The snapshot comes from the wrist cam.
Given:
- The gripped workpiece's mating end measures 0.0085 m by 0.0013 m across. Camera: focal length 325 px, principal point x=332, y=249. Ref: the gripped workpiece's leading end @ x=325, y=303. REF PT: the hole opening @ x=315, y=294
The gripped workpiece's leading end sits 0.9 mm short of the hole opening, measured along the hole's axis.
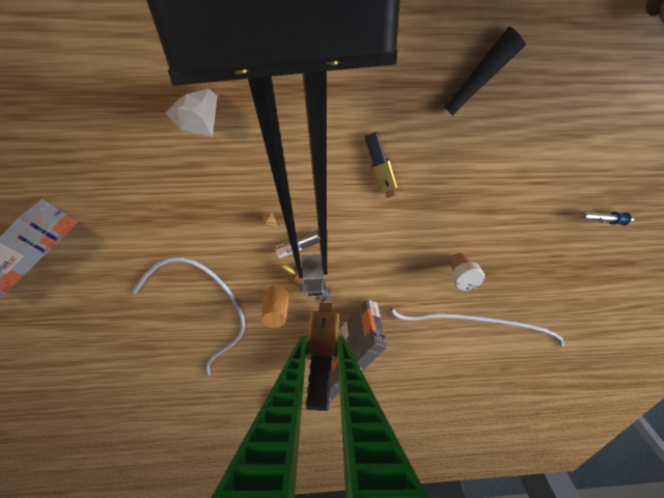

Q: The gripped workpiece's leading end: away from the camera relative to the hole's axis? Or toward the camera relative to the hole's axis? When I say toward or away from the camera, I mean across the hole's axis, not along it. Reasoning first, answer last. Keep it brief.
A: Leading end at x=325, y=303, hole at x=315, y=294
Gap along the axis ≈ 0.9 mm
Pushed straight in, it lands at x=325, y=302
Its miss has a component of 8.9 px away from the camera
Scale that way ≈ 0.8 px/mm
Offset = 8.9 / 0.8 = 11.1 mm
Answer: Away
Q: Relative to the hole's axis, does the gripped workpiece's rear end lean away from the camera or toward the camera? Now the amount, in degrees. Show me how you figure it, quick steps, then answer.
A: If it were straight, the gripped workpiece would be seen about 59° from end-on
It's seen about 55° from end-on
Its rear end leans 59 - 55 = 4° toward the camera, so its leading end points away from the camera
Answer: Toward, 4 degrees
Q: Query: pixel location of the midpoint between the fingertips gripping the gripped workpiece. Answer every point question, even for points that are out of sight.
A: x=322, y=343
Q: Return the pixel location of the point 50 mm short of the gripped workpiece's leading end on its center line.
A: x=319, y=376
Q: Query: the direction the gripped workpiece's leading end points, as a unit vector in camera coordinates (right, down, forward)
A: [0.06, -0.71, 0.70]
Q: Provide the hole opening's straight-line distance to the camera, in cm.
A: 21.3 cm
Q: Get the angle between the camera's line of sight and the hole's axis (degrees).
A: 58 degrees
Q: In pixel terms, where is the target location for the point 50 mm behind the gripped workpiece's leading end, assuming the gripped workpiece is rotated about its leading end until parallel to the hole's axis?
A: x=336, y=378
